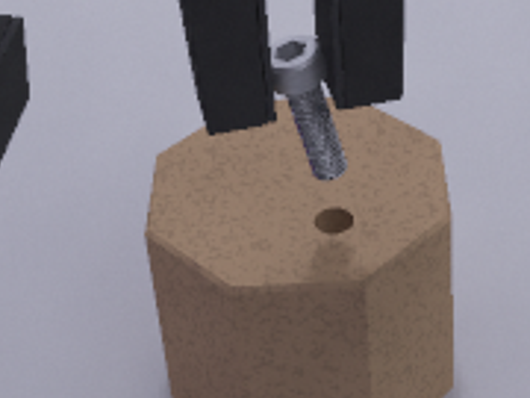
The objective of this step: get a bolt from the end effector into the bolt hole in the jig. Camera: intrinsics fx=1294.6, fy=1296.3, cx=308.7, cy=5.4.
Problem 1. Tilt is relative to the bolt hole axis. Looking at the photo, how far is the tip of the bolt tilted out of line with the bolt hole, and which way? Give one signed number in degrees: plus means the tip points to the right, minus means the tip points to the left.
12°
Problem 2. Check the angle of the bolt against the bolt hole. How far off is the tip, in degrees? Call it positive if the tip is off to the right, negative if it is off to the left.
+12°
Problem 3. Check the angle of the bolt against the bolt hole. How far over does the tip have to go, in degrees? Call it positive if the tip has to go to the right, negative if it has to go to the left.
-12°
